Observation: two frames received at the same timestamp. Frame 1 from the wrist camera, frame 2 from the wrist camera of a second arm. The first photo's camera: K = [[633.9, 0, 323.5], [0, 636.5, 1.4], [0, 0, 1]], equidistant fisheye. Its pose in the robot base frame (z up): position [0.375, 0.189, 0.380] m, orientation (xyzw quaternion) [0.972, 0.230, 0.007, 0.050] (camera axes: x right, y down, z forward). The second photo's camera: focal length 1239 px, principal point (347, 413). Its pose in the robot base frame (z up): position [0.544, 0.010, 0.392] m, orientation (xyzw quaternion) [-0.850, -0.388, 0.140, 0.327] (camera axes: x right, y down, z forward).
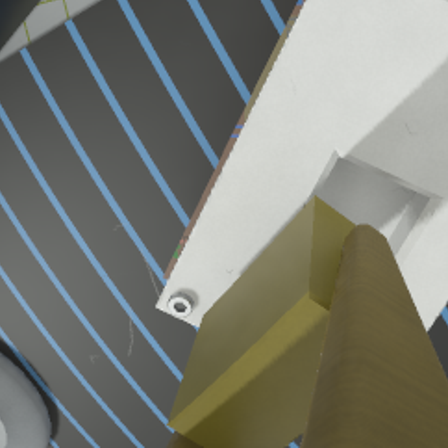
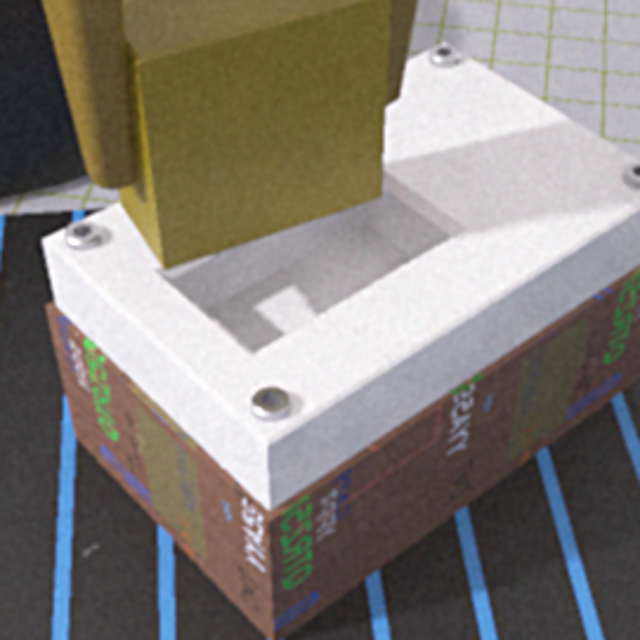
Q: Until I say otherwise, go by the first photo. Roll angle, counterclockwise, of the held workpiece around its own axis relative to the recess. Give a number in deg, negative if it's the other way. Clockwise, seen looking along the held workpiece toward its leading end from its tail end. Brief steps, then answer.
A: Across its leading end, its midline runs from (259, 259) to (320, 302)
Matched to the recess, that would run from (254, 265) to (325, 296)
So it's rolled about 13° clockwise
Answer: -13
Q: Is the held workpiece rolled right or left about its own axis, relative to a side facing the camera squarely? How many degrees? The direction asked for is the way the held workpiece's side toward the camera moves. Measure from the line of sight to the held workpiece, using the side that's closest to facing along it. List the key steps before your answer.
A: Across its leading end, its midline runs from (259, 259) to (320, 302)
Square to the camera, that would run from (251, 276) to (329, 285)
So it's rolled about 32° right
Answer: 32° right
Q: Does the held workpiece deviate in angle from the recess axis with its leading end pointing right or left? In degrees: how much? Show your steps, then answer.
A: Leading end at (290, 281)
30 mm back along its center line: (280, 358)
If it were straight, that would be at (281, 358)
The difference has a component of 0.5 px left
At about 5.27 px/mm, that's 0.5 / 5.27 = 0.1 mm
Its tail end leans asin(0.1 / 30) = 0° that way
Answer: 0°
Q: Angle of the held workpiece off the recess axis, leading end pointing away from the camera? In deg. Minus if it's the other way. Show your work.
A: If it were straight, the held workpiece would be seen about 31° from end-on
It's seen about 31° from end-on
Its tail end leans 31 - 31 = 0°
Answer: 0
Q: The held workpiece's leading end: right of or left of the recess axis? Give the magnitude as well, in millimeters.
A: 11.5 mm left
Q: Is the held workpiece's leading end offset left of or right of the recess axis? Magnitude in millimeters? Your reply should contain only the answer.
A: 11.5 mm left
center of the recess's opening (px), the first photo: (339, 261)
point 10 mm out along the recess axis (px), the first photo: (340, 282)
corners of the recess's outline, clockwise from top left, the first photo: (339, 159), (431, 201), (339, 347), (253, 312)
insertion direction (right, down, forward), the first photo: [0.01, -0.10, 0.99]
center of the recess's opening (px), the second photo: (314, 249)
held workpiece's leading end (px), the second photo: (252, 204)
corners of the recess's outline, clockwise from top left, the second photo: (169, 271), (366, 166), (453, 228), (254, 345)
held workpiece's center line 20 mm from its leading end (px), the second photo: (247, 110)
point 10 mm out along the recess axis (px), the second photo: (314, 206)
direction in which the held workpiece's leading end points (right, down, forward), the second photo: [-0.01, 0.67, 0.75]
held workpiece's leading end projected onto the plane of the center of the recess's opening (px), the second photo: (254, 237)
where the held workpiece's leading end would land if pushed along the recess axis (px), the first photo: (292, 265)
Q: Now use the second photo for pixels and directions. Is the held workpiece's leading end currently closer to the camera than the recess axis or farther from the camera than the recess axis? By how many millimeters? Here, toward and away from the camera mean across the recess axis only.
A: 3.7 mm farther
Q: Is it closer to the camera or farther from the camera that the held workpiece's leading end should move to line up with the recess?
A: closer
